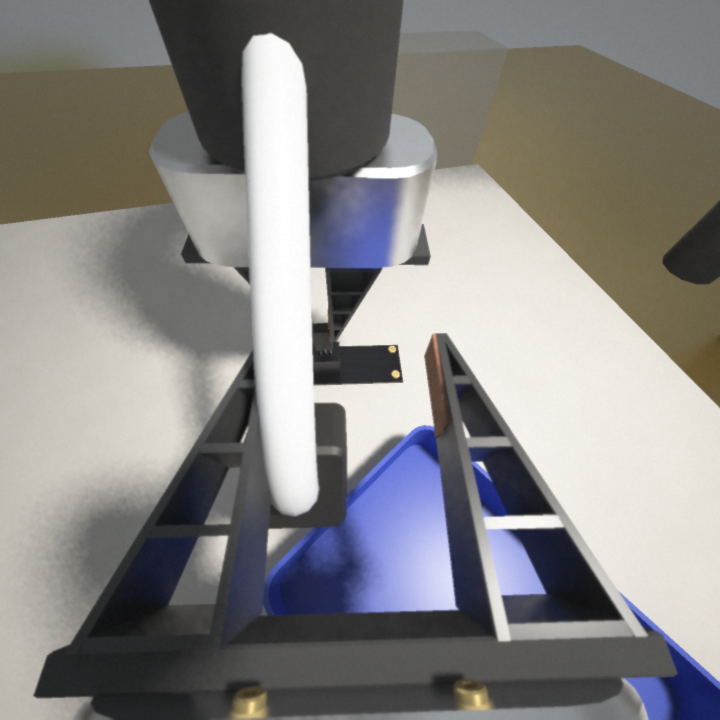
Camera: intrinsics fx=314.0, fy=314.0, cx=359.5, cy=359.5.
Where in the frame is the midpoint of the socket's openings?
(324, 351)
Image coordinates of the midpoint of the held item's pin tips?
(326, 351)
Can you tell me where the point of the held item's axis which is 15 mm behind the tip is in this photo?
(322, 339)
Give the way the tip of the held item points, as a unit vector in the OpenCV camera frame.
[0.07, 0.51, 0.86]
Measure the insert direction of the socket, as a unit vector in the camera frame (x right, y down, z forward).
[-0.04, 0.54, 0.84]
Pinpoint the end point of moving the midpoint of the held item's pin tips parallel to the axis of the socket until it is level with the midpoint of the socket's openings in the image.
(326, 352)
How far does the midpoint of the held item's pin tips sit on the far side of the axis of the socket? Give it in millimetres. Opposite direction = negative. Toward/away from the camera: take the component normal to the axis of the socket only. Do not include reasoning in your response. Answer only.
-1.3
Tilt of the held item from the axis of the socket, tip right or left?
Right
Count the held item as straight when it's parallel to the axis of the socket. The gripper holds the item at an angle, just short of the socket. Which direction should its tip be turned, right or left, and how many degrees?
Left, 6 degrees
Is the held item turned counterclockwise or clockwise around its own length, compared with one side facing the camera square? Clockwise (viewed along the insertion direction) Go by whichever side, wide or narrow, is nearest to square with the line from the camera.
Clockwise
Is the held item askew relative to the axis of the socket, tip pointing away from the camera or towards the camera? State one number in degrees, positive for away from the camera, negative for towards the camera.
1
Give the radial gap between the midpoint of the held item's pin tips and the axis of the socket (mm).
1.7
